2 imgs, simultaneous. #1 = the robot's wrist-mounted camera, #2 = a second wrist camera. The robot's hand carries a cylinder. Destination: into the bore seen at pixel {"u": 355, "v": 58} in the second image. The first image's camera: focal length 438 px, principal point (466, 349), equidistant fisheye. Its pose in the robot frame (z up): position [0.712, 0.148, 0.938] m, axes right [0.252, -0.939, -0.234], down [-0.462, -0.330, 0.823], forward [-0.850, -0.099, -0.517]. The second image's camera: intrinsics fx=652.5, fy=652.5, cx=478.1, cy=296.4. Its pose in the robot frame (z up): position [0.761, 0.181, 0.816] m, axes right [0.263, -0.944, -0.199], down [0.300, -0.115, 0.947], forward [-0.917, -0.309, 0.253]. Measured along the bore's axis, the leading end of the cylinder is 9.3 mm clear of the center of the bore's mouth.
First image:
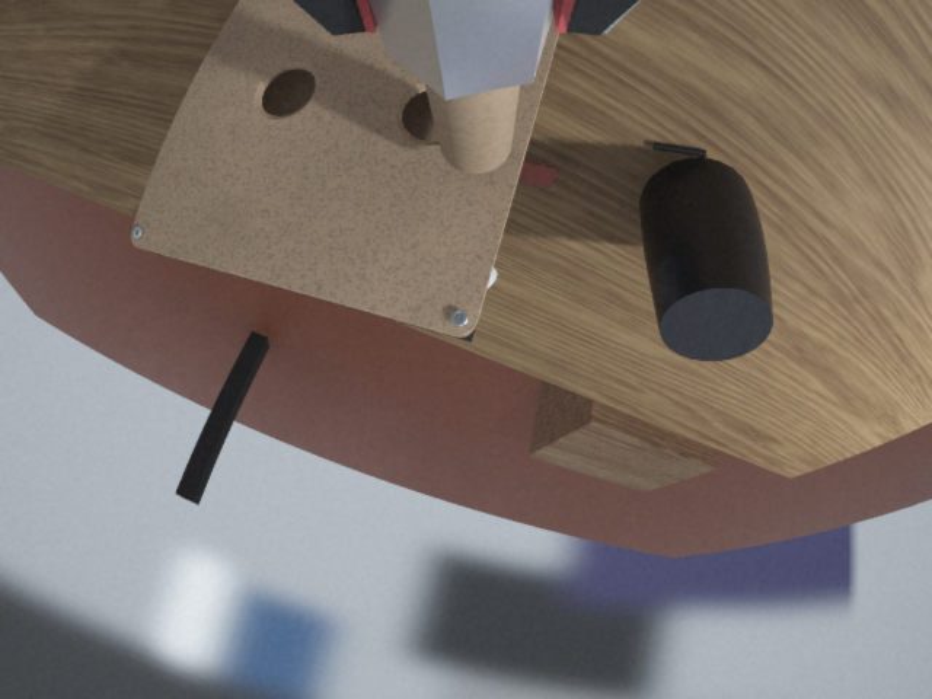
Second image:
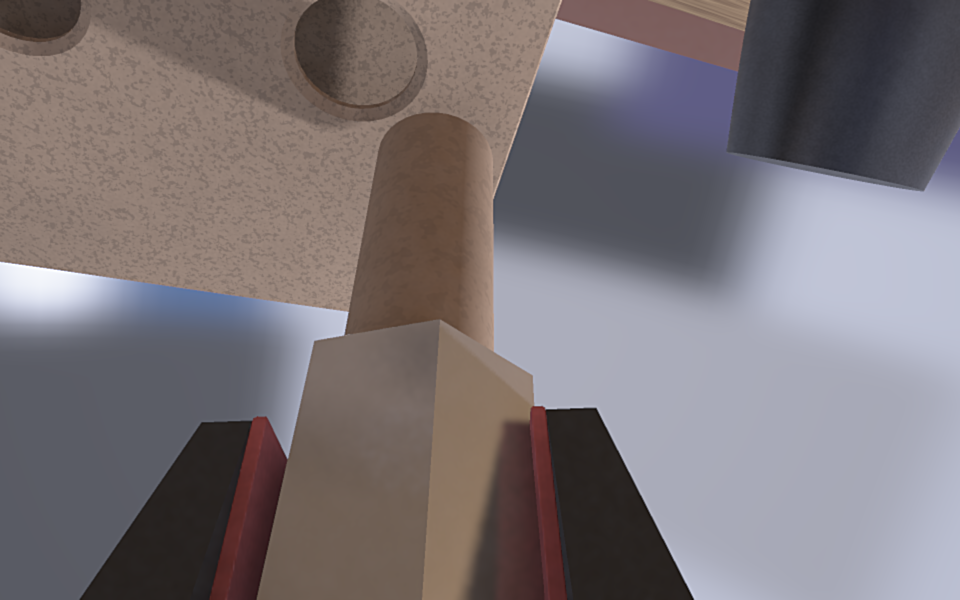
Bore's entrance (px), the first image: (434, 111)
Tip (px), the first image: (475, 141)
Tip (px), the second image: (435, 162)
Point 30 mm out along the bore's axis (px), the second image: (334, 157)
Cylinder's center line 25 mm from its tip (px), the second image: (427, 257)
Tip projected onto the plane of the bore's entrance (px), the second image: (436, 134)
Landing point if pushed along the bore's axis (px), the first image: (475, 154)
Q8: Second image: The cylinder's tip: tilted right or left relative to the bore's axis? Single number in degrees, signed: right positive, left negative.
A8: 1.9
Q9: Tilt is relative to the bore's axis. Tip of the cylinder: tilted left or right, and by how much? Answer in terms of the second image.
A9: Right by 1.9°
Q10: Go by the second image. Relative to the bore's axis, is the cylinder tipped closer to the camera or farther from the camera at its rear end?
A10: Farther
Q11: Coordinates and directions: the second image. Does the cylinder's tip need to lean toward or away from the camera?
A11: It needs to lean away from the camera.
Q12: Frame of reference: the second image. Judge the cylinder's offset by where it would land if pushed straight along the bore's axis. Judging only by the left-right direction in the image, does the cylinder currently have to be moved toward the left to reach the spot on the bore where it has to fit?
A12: Yes
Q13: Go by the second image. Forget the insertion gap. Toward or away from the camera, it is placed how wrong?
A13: Too far away from the camera
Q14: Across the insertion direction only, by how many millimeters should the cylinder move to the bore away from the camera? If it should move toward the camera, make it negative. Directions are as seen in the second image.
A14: -13.2 mm
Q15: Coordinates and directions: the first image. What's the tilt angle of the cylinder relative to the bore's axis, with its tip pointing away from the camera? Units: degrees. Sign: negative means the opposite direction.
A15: 1.2
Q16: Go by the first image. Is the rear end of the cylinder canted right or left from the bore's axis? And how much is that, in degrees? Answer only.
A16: 2.3 degrees left
